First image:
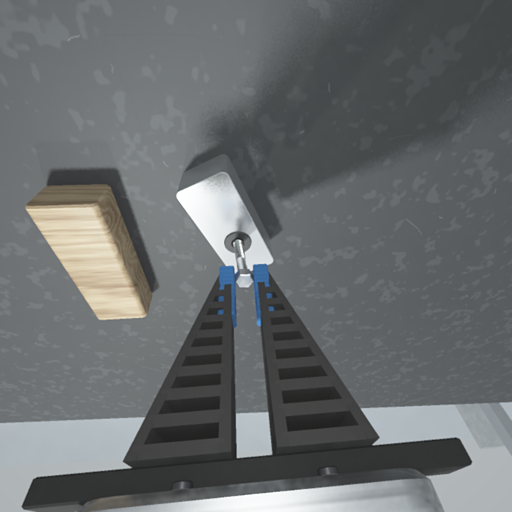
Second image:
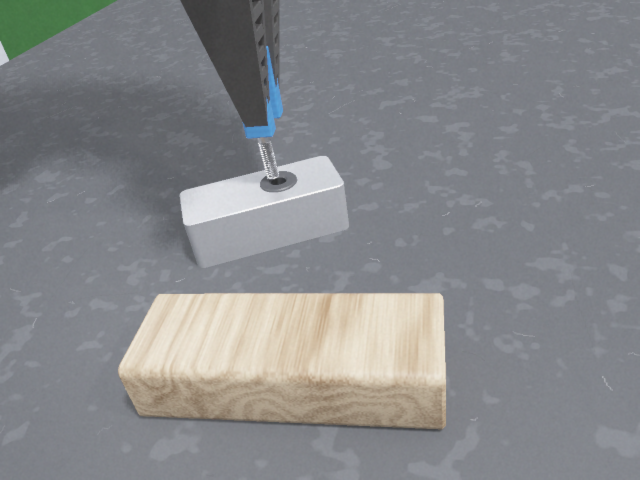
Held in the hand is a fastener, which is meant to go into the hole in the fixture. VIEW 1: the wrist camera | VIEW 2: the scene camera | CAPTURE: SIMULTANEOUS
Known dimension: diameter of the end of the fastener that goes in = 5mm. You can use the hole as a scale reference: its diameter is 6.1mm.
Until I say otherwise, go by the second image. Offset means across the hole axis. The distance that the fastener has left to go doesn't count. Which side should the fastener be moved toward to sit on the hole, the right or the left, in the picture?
right

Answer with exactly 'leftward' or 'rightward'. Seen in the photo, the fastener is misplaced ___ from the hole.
leftward

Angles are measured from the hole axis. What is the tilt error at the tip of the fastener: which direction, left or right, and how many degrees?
Right, 2°

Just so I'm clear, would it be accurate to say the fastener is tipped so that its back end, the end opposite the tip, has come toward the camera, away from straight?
No

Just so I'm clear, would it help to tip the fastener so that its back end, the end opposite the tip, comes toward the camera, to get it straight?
Yes

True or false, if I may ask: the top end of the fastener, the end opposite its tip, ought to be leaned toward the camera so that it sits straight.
True
